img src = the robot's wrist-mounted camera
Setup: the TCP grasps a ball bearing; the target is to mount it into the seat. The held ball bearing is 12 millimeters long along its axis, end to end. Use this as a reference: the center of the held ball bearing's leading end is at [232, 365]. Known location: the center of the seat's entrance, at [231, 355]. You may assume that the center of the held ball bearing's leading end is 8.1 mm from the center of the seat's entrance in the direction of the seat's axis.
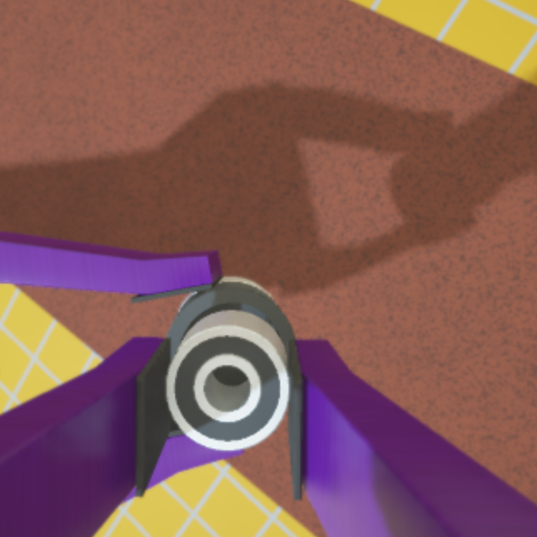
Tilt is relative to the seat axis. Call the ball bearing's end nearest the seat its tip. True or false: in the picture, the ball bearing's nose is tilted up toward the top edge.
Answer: True

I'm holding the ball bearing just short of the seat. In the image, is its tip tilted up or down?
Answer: Up

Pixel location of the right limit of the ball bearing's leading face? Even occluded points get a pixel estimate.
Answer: [287, 366]

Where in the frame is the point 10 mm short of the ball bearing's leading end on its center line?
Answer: [228, 383]

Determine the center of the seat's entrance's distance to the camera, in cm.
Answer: 12.0 cm

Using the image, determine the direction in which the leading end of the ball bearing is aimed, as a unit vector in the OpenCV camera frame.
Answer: [0.02, 0.00, 1.00]

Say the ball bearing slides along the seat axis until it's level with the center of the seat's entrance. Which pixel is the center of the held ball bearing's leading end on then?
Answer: [231, 355]
